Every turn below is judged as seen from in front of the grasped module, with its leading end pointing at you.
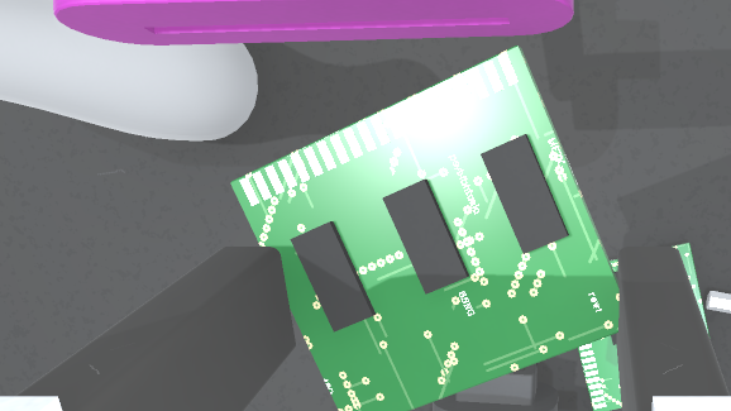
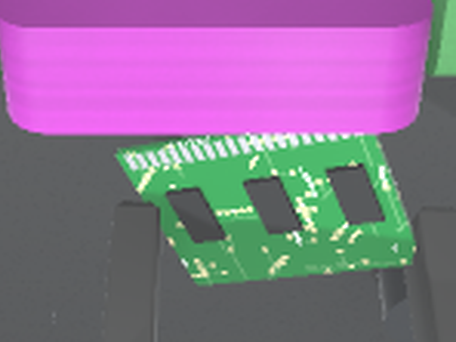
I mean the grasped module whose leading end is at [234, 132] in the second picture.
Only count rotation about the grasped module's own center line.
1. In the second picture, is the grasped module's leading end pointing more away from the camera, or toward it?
toward
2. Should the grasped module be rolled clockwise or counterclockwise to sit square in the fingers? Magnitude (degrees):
counterclockwise, 9.1°
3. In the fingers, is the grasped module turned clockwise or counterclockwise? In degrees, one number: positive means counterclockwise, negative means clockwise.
-9.1
